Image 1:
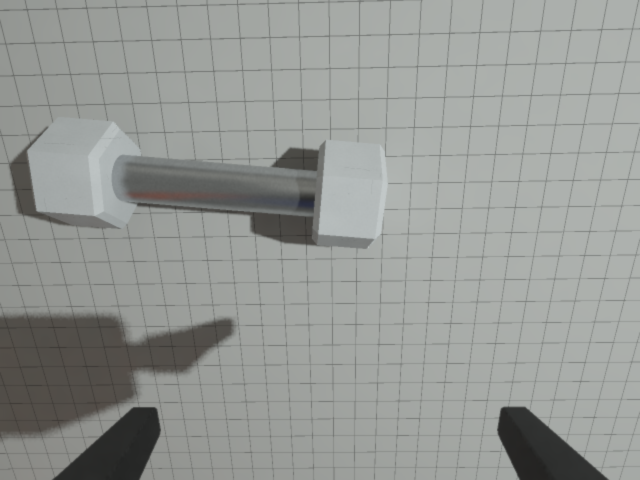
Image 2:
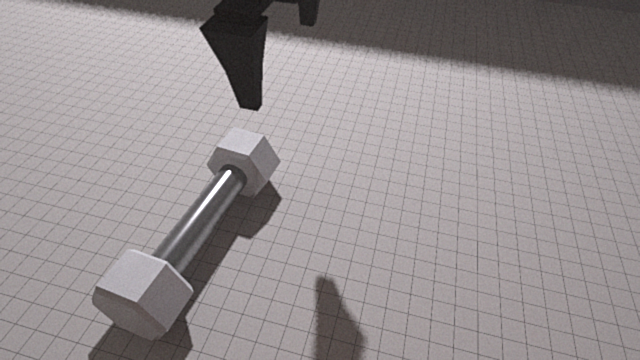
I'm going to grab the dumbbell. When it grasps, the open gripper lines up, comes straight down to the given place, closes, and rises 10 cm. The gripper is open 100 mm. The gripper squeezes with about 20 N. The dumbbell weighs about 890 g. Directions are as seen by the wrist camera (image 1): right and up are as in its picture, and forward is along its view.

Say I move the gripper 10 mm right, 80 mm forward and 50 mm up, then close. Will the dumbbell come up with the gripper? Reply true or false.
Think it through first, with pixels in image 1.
Open fingertips: (244, 245) and (445, 244)
Their height above the table: 42 mm
Way in: clear.
The fingers overlap it by 6 mm from their tips.
They only catch its edge, so the first finger pushes it aside.
Answer: false

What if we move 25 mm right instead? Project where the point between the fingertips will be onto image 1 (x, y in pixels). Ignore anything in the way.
(413, 419)

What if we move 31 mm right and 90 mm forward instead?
(383, 340)

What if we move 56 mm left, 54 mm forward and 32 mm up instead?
(195, 289)

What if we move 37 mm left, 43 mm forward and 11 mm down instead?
(234, 396)

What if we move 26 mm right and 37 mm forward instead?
(393, 375)

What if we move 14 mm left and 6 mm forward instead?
(283, 410)

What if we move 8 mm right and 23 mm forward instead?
(349, 389)
